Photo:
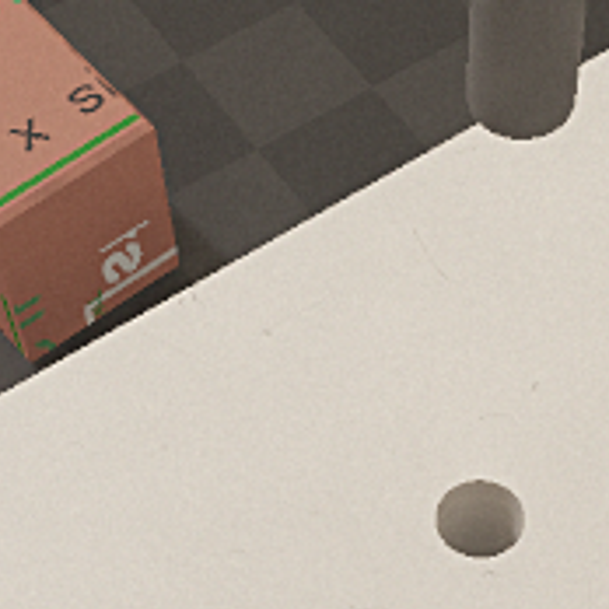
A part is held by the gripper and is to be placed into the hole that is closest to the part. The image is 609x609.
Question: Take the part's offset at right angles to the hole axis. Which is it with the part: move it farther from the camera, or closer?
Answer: Move it closer to the camera, 8.0 mm.

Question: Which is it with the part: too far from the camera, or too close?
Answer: Too far from the camera, 8.0 mm.
